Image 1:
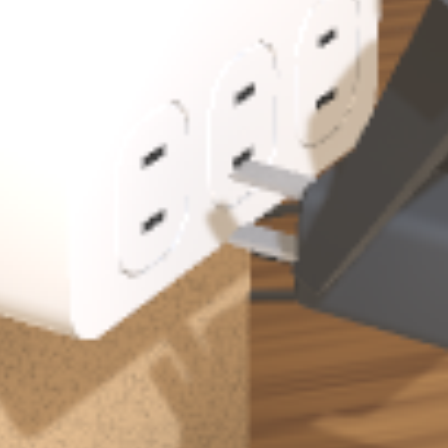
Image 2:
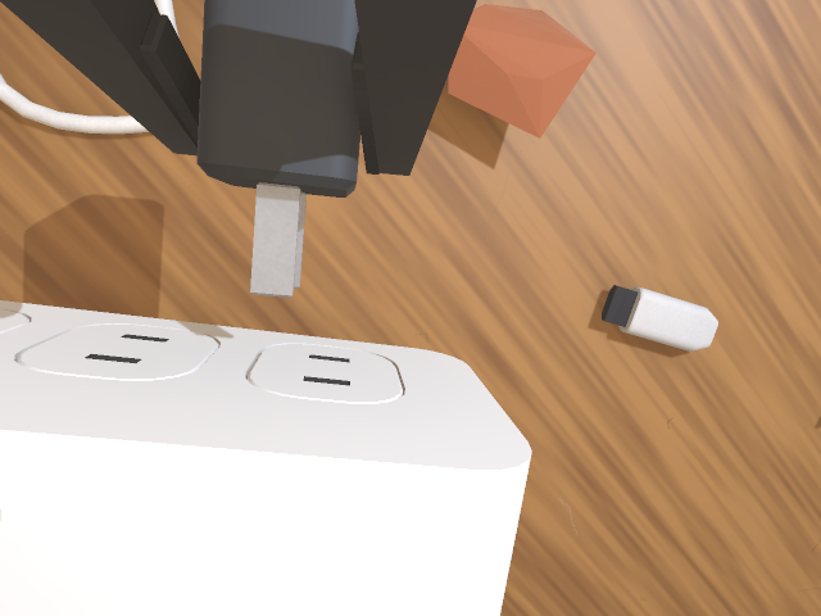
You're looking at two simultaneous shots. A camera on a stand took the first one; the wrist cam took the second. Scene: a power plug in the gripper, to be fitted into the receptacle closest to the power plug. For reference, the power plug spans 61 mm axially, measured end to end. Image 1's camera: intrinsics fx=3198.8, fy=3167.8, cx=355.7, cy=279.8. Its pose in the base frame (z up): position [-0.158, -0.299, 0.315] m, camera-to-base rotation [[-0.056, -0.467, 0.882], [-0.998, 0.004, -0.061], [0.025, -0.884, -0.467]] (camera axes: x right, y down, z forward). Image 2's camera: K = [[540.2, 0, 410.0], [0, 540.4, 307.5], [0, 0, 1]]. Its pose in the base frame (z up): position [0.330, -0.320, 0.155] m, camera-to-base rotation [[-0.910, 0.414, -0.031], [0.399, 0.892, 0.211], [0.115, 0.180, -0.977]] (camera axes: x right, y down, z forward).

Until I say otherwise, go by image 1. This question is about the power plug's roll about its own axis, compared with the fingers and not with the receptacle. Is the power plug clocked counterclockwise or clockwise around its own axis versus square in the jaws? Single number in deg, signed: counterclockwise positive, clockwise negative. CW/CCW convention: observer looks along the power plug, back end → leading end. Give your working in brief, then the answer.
Across its leading end, its midline runs from (235, 236) to (239, 165)
Square in the fingers, that would run from (232, 238) to (242, 163)
So it's rolled about 10° counterclockwise
So: 10
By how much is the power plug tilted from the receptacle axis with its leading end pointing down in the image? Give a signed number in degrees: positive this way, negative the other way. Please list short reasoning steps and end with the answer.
Leading end at (237, 201)
30 mm back along its center line: (390, 244)
If it were straight, that would be at (387, 241)
The difference has a component of 2.1 px down in the image
At about 5.75 px/mm, that's 2.1 / 5.75 = 0.4 mm
Its back end leans asin(0.4 / 30) = 1° that way, so its leading end points up in the image
So: -1
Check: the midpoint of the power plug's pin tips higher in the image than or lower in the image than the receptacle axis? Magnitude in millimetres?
1.9 mm higher
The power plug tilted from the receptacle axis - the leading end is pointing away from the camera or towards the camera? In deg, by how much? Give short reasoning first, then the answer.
If it were straight, the power plug would be seen about 63° from end-on
It's seen about 66° from end-on
Its back end leans 66 - 63 = 3° away from the camera, so its leading end points towards the camera
So: 3° towards
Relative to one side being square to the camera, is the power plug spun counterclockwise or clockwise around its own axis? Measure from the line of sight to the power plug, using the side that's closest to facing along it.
Counterclockwise
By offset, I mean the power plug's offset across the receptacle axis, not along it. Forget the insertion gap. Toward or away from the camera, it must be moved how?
Toward the camera
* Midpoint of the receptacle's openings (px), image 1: (153, 189)
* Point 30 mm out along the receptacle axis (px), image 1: (302, 230)
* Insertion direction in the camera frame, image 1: [-0.88, -0.24, 0.42]
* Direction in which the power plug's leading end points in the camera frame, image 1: [-0.89, -0.26, 0.37]
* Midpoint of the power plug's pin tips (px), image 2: (277, 291)
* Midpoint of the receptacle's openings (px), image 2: (328, 368)
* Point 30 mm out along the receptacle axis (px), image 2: (351, 184)
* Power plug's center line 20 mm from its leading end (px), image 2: (285, 167)
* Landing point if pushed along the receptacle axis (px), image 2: (270, 356)
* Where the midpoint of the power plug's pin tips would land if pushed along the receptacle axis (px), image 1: (183, 186)
